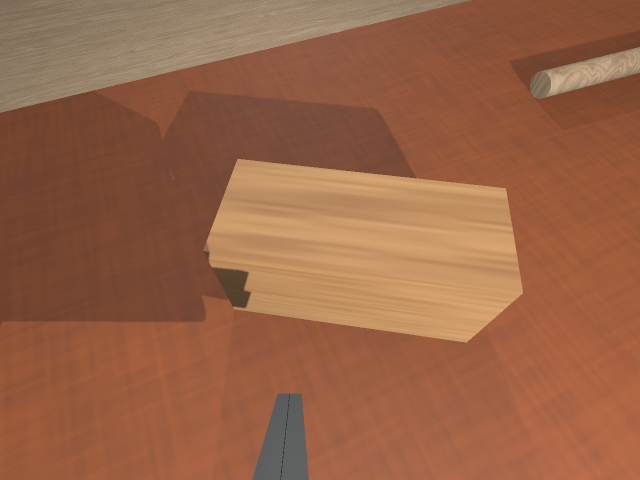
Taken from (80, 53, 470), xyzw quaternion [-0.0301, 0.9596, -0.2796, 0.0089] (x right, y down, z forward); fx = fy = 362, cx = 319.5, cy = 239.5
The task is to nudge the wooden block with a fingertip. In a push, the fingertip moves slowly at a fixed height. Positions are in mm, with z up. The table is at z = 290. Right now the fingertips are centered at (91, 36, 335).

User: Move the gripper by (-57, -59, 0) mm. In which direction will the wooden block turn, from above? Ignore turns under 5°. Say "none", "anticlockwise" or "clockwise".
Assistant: anticlockwise

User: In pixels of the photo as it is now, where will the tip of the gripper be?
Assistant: (440, 266)
